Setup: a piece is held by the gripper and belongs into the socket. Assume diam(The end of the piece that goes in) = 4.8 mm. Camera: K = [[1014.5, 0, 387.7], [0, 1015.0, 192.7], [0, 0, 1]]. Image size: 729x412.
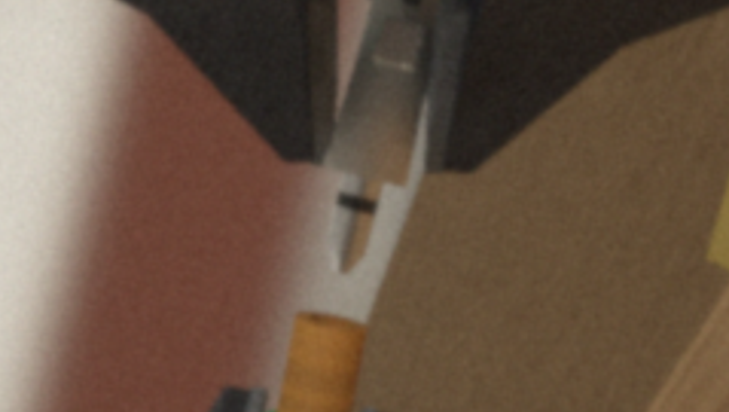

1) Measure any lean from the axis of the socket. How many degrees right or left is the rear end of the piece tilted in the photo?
4° right.
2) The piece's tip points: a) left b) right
a
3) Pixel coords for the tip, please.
(339, 271)
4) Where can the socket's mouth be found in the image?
(331, 321)
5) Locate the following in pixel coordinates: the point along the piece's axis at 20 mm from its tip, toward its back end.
(383, 104)
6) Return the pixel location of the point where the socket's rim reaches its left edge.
(308, 316)
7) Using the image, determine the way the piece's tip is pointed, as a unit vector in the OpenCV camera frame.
[-0.26, 0.97, 0.05]
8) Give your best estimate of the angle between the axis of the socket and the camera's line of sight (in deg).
79
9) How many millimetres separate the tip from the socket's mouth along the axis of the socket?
6.2 mm
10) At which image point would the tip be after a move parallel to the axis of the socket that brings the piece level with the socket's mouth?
(329, 323)
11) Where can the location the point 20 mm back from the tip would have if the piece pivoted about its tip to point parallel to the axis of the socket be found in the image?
(372, 102)
